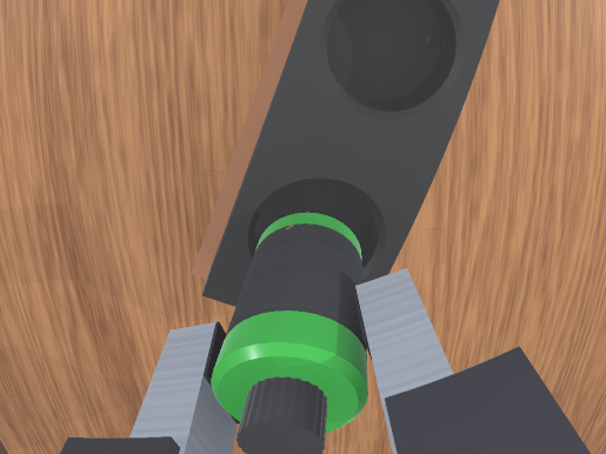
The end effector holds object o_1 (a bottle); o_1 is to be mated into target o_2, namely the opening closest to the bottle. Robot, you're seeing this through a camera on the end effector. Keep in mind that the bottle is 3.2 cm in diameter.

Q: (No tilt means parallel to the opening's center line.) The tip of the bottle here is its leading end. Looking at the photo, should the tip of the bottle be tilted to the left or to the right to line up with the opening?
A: To the left.

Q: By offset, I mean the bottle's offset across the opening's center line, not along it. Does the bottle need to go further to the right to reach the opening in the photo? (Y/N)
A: Y

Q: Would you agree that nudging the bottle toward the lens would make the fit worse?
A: No

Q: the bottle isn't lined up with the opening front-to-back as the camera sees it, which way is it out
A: back, away from the camera

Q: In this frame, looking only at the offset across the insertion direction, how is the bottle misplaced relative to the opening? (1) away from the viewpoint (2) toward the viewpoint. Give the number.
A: 1
